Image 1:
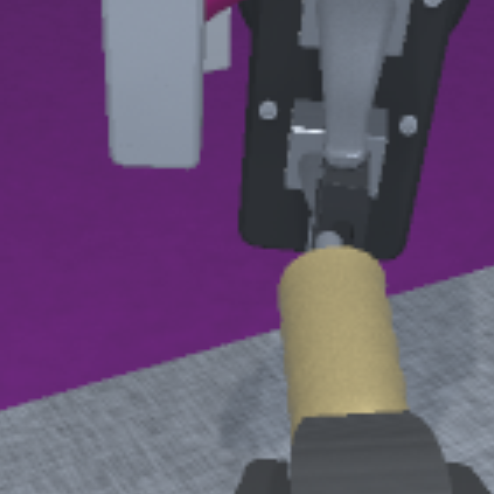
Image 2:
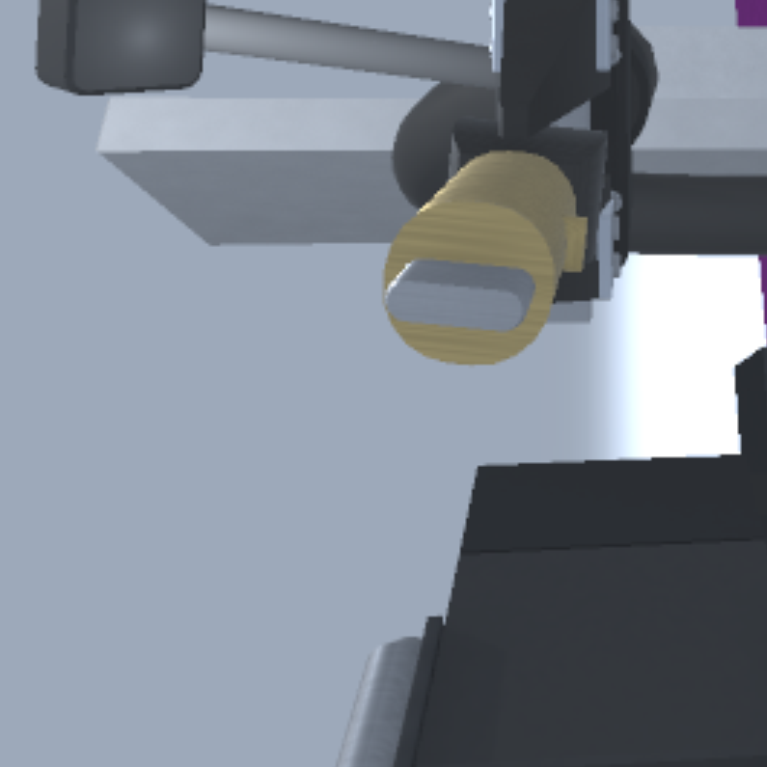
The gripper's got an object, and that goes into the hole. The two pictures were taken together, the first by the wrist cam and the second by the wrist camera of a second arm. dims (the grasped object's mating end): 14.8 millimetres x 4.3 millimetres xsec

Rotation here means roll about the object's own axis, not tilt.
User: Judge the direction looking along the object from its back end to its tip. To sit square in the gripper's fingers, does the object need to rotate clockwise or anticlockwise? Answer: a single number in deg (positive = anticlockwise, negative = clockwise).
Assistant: -7

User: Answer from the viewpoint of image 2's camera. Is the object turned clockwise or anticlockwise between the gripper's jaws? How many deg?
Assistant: Clockwise, 7°

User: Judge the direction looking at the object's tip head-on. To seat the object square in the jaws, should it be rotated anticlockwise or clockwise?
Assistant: Anticlockwise

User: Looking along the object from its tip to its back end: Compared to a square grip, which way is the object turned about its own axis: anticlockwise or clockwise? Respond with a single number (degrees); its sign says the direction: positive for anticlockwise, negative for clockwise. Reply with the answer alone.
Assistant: -7
